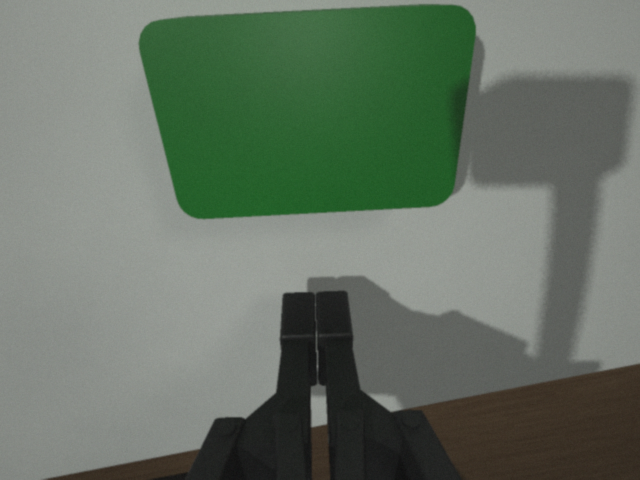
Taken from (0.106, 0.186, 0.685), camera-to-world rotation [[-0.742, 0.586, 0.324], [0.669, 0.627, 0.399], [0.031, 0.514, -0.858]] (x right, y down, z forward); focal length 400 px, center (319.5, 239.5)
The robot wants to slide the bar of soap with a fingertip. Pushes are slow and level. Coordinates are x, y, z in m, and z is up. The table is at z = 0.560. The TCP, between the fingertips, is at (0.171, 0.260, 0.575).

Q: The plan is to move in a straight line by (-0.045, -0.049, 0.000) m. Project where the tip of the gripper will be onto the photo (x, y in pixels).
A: (316, 133)

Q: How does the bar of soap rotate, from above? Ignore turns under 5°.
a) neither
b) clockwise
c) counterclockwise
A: a

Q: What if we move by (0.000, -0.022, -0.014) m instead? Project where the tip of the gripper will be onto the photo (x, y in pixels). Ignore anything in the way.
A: (276, 258)
